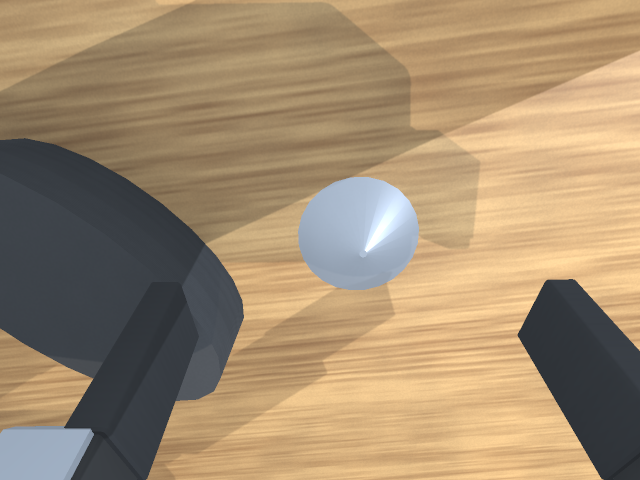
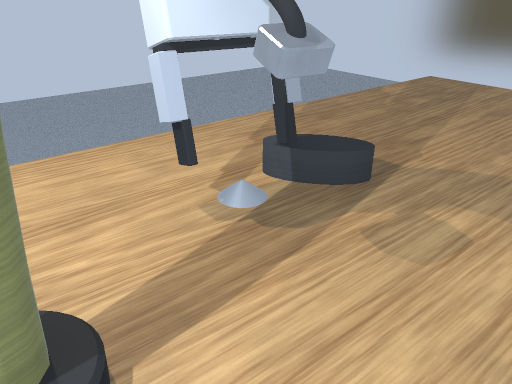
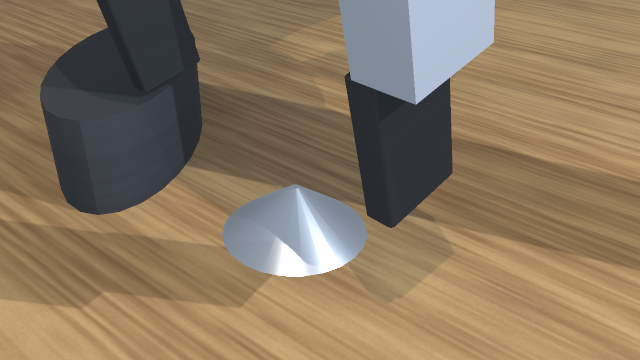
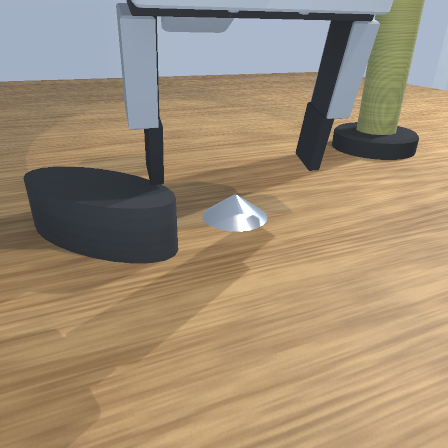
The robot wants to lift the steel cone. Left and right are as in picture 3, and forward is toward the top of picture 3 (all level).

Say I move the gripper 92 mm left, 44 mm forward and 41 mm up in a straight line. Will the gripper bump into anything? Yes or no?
No
